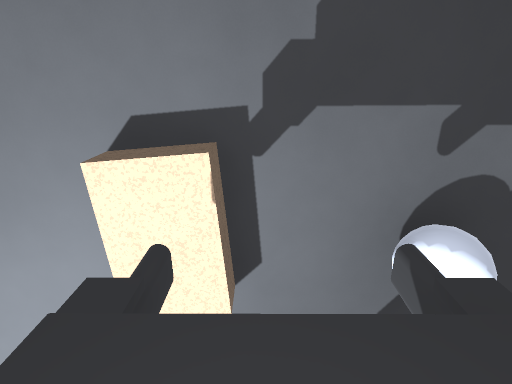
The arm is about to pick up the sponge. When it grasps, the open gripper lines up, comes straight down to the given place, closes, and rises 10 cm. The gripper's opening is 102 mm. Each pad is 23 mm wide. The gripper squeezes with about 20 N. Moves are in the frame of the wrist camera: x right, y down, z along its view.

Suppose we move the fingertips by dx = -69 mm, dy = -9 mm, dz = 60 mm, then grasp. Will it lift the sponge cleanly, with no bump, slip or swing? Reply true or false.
true

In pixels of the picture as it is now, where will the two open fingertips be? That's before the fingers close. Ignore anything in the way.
(93, 230) and (246, 230)
